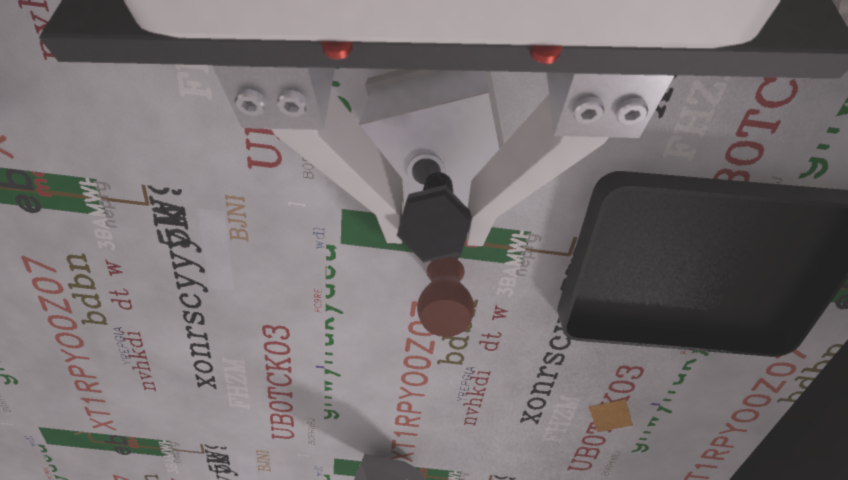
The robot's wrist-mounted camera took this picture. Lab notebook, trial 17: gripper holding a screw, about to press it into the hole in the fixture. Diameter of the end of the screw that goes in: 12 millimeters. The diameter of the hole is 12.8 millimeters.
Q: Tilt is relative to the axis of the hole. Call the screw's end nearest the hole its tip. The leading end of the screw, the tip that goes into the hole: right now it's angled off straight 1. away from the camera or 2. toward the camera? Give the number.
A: 1
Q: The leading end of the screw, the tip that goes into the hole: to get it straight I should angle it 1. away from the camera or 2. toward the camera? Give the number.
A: 2
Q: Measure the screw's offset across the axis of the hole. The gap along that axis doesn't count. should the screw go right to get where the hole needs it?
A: no
